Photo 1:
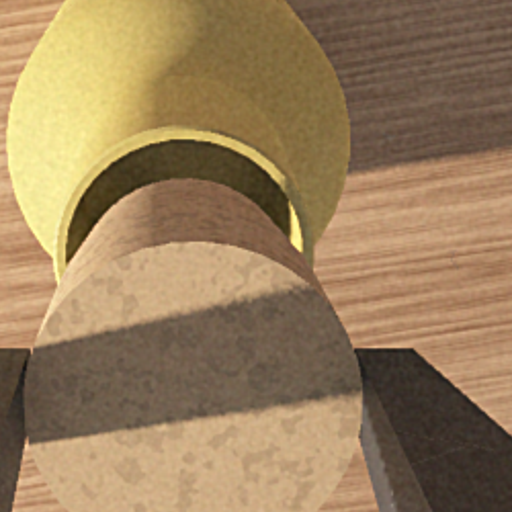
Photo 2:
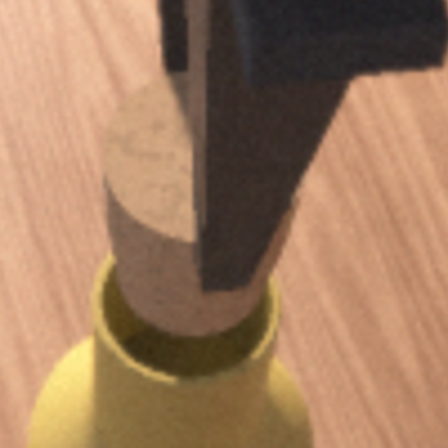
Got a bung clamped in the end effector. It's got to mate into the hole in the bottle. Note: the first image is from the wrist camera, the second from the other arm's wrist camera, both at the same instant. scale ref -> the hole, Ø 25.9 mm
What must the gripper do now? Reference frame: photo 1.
It's lined up and straight, so push it straight in.
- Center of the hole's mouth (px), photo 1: (183, 254)
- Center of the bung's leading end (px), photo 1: (185, 281)
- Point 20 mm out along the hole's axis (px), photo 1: (187, 321)
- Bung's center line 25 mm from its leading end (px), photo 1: (191, 380)
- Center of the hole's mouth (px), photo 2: (187, 301)
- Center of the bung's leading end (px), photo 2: (191, 270)
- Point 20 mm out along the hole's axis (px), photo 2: (194, 231)
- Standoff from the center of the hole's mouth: 9.2 mm
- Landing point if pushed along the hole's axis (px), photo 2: (187, 301)
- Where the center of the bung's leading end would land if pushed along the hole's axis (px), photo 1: (183, 253)
